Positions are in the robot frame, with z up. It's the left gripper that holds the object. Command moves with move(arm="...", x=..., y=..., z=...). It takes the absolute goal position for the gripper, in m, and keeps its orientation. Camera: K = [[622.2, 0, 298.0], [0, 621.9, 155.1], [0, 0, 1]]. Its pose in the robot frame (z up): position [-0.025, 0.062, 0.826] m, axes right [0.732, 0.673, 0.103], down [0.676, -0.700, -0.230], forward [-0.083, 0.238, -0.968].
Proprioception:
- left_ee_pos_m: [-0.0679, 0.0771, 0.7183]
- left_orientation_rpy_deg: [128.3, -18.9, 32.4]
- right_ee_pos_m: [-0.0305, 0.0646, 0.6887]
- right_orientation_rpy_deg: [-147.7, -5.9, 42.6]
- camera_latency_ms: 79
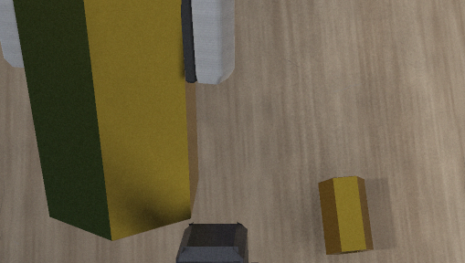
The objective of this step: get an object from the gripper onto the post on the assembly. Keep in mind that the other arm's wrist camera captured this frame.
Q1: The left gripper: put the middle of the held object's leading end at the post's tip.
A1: move(arm="left", x=-0.0502, y=0.0830, z=0.7231)
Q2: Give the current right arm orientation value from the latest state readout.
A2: [-147.7, -5.9, 42.6]
